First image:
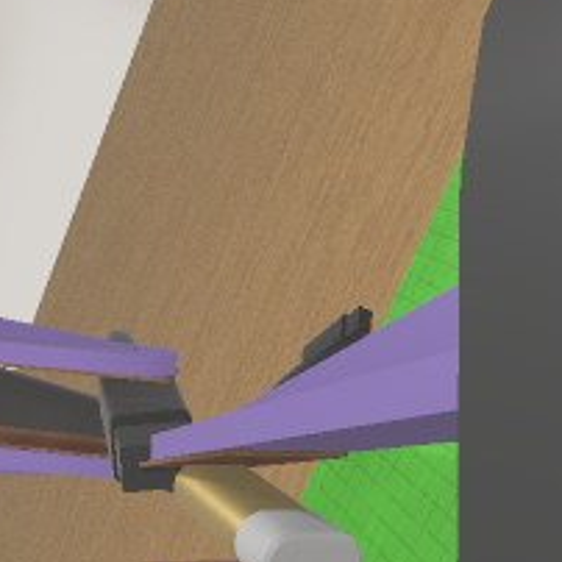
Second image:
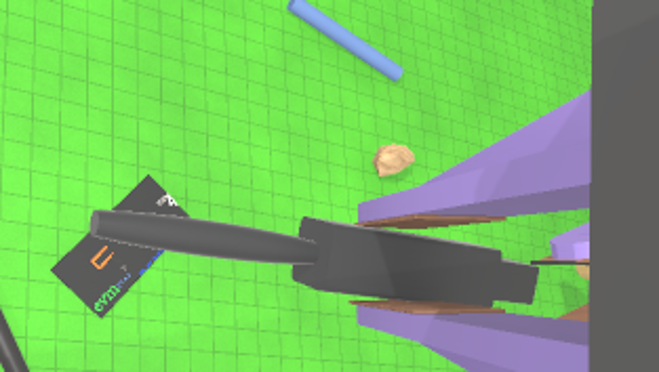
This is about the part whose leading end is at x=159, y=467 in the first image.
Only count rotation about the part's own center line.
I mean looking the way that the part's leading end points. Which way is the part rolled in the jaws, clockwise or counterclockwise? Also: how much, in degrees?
clockwise, 9 deg
